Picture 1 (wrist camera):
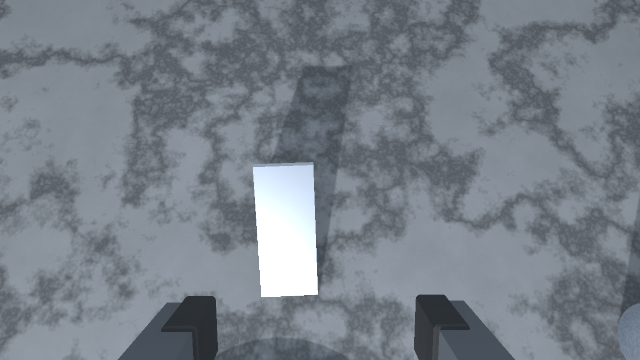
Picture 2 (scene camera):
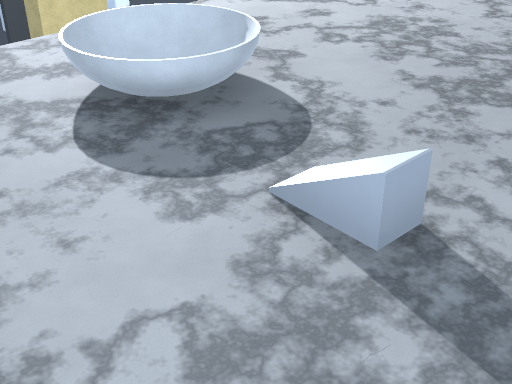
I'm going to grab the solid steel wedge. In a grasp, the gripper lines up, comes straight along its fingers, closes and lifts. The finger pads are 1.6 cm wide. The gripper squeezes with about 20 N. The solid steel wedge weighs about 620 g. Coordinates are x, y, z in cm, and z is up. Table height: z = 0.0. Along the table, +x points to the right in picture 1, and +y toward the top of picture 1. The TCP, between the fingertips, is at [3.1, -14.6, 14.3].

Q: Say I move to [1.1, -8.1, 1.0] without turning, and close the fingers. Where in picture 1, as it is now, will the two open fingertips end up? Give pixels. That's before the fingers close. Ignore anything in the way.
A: [245, 209] and [331, 209]

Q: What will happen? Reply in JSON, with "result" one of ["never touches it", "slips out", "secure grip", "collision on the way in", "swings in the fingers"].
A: {"result": "secure grip"}
